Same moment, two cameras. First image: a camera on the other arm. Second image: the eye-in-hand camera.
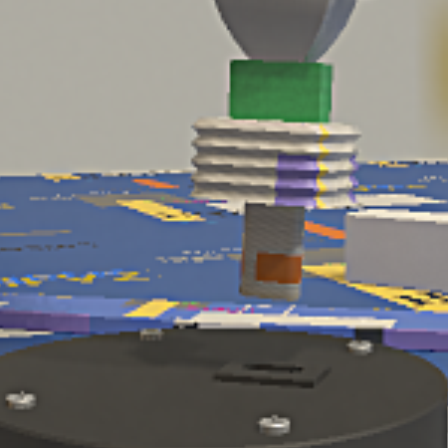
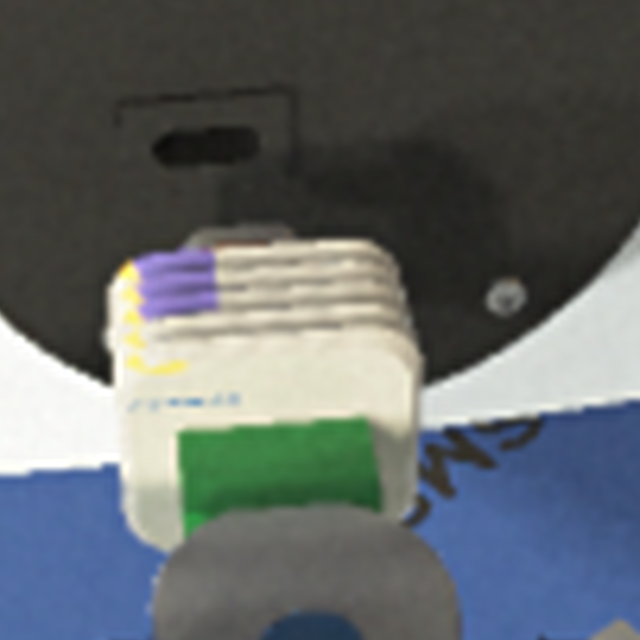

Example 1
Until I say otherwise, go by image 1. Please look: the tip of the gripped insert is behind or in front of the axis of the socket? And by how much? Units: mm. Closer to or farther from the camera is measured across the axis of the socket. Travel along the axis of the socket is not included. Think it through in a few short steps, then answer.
Image 1: tip at [269, 297], socket at [272, 368]
Image 2: tip at [241, 242], socket at [207, 147]
Let g be the gap along the axis, d the offset away from image 1's camera, and s the offset to the right in image 1
s ≈ -0.5 mm
In image 1 it looks 12.2 mm out along the axis: 0.97 g + 0.24 d = 12.2
In image 2 it looks 9.7 mm out along the axis: 0.53 g + 0.84 d + 0.13 s = 9.7
Solving: g = 11.5 mm, d = 4.4 mm
So: behind, 4.4 mm
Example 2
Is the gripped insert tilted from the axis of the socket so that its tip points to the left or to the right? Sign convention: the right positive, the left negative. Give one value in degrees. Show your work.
Tip at [269, 297]
50 mm back along its center line: [285, 4]
If it were straight, that would be at [266, 3]
The difference has a component of 18.2 px to the right
At about 5.92 px/mm, that's 18.2 / 5.92 = 3.1 mm
Its rear end leans asin(3.1 / 50) = 4° that way, so its tip points to the left
So: -4
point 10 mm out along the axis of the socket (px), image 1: [272, 310]
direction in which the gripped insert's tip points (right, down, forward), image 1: [-0.05, 1.00, 0.07]
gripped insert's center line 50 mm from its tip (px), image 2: [298, 632]
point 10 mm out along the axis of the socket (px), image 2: [219, 201]
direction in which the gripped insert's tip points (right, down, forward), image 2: [-0.12, -0.42, 0.90]
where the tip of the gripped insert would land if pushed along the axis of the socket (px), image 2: [226, 179]
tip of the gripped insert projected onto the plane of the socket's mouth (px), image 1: [269, 362]
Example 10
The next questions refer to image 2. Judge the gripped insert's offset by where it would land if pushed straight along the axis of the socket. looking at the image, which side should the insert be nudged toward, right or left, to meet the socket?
left
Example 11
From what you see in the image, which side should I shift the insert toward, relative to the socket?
The left
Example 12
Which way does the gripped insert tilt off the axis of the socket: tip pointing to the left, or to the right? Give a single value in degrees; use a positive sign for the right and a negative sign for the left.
3
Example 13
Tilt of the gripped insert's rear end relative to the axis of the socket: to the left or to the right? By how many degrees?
left, 3 degrees
